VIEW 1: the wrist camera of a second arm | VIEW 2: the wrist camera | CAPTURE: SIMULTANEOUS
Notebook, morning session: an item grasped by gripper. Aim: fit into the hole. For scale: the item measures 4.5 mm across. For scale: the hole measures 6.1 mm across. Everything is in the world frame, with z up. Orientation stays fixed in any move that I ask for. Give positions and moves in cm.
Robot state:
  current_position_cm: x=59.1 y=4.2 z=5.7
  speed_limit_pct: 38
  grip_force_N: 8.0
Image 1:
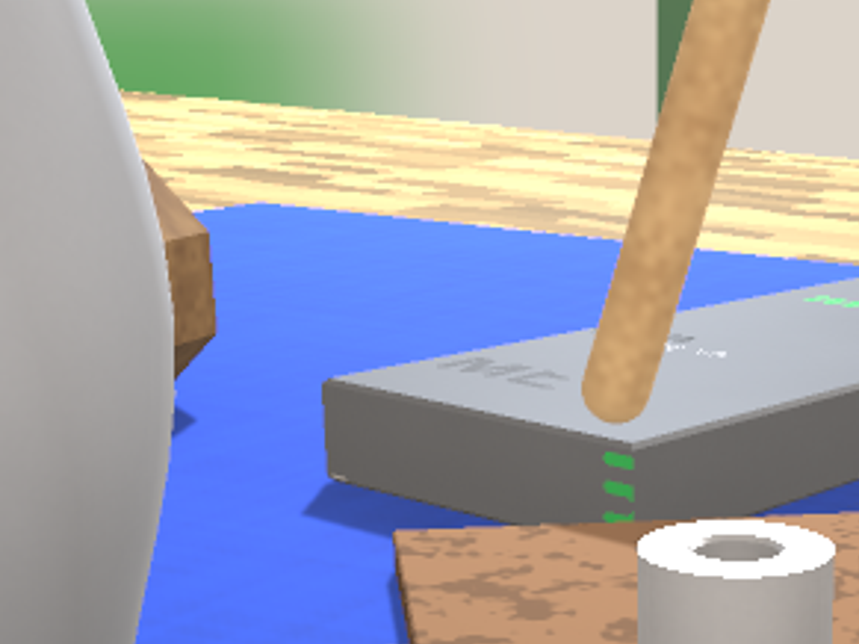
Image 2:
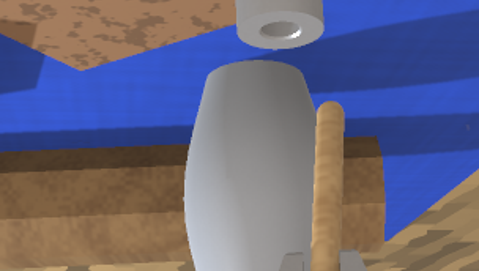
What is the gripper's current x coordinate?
59.1 cm

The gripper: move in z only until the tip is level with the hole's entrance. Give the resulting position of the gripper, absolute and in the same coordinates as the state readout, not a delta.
x=59.1 y=4.2 z=4.7
